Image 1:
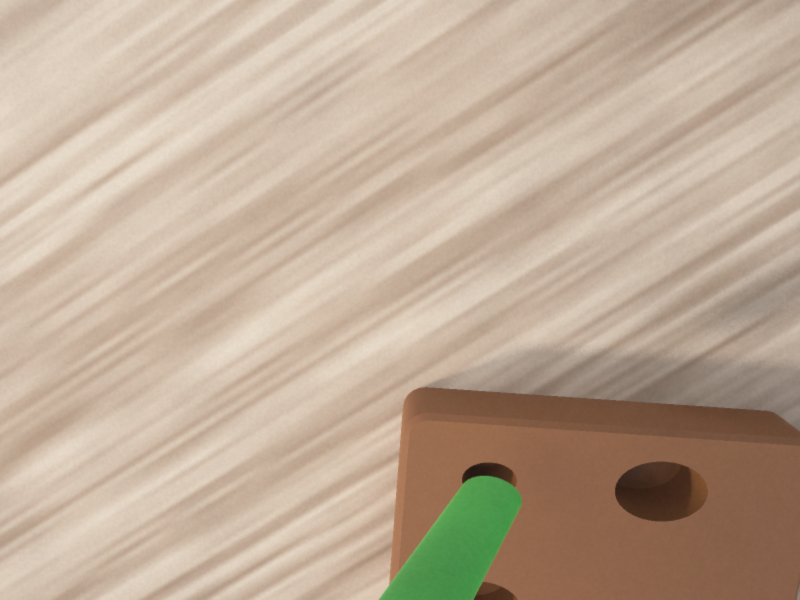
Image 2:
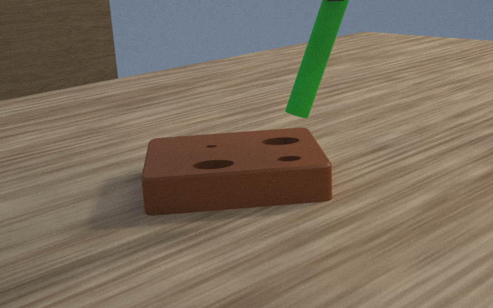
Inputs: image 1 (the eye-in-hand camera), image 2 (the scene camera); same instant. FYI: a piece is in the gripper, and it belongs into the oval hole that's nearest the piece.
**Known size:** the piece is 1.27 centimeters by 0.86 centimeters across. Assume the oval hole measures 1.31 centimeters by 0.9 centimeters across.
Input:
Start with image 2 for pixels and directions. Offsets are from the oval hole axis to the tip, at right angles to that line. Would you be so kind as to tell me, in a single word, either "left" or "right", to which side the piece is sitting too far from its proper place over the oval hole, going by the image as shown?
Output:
right
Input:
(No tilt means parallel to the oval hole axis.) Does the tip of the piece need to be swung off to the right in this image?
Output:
Yes.
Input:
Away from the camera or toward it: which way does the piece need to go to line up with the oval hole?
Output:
away
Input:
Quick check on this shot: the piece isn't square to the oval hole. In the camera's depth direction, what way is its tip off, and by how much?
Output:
Toward the camera, 1.6°
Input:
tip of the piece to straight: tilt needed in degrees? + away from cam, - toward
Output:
+1.6°
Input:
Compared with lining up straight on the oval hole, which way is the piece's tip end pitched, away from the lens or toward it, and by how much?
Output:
Toward the lens, 1.6°
